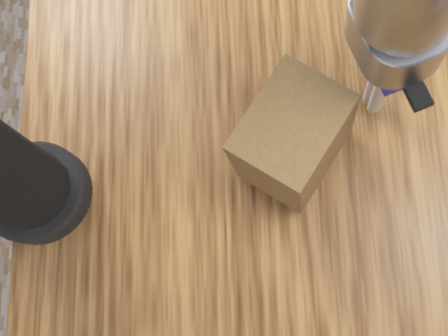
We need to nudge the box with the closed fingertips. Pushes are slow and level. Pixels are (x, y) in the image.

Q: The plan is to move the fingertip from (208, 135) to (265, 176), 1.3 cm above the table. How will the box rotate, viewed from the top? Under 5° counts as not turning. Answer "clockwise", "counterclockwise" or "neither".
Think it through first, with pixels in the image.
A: In the image, it goes mostly right.
The center of mass is at (293, 139). Projected to the push's height, it's at (294, 150).
The push's line passes below the center of mass.
Pushing right, below the center of mass, turns it counterclockwise.
Answer: counterclockwise
